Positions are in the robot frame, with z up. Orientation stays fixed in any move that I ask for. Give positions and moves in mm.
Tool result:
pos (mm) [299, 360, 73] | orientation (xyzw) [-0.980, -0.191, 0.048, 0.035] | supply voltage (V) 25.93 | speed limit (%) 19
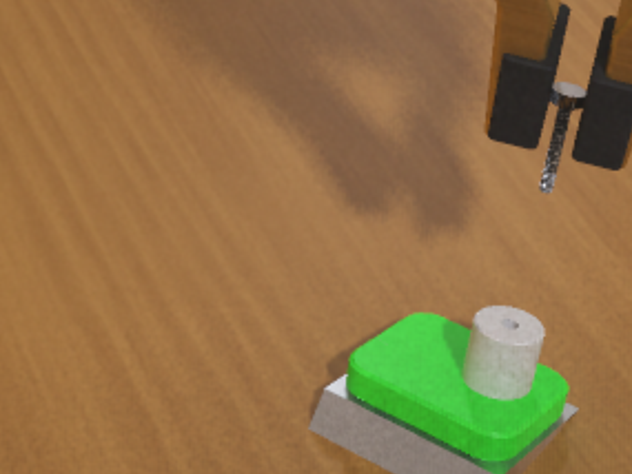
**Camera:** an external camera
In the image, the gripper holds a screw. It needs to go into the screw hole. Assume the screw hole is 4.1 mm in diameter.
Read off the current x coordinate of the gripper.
299
